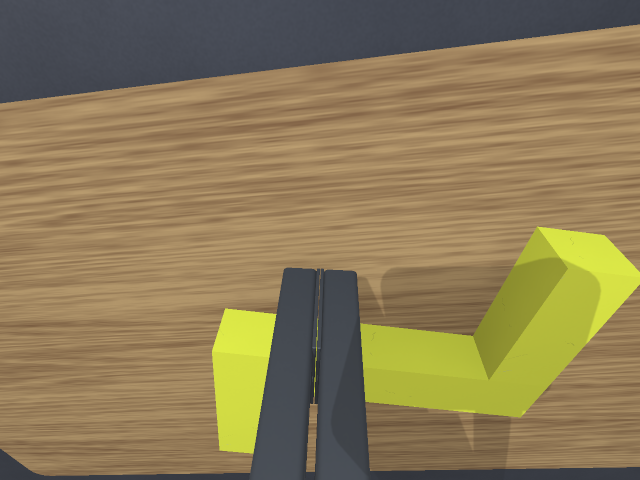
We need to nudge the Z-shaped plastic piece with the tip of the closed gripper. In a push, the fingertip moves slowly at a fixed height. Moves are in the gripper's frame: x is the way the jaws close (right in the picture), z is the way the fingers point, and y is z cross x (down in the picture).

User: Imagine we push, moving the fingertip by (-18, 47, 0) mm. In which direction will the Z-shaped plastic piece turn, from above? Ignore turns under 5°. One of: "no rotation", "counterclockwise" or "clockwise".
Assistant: counterclockwise

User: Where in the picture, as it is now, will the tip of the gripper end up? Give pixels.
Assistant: (267, 384)

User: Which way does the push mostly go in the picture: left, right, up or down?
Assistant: down

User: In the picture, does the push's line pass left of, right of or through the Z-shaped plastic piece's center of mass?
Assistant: Left of it
